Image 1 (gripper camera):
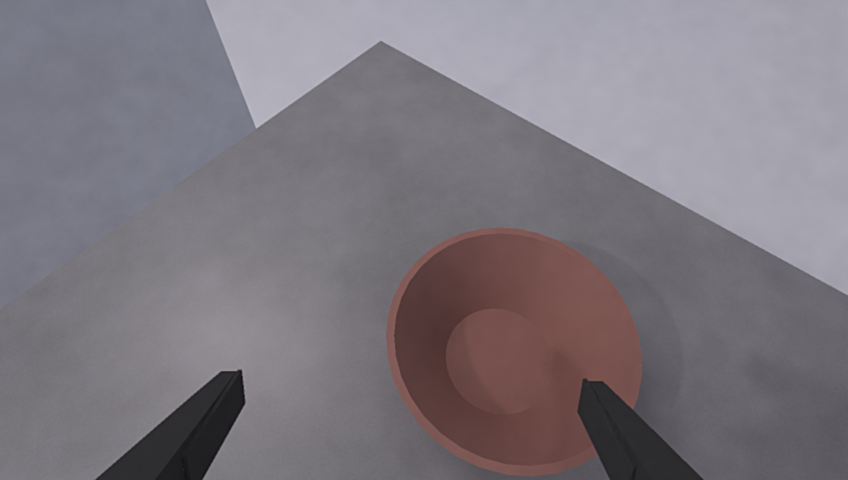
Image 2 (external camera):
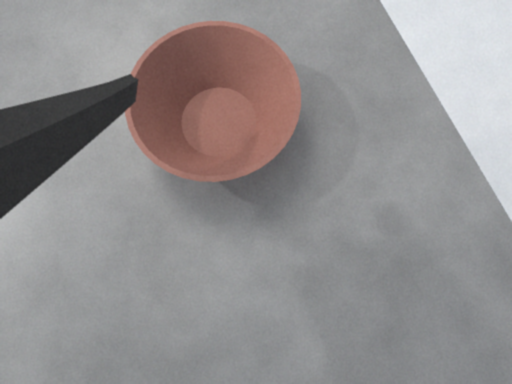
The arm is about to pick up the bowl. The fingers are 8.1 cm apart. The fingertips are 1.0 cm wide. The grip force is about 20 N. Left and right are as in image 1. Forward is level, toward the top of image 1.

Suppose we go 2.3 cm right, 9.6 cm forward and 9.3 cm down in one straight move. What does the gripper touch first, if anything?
The bowl
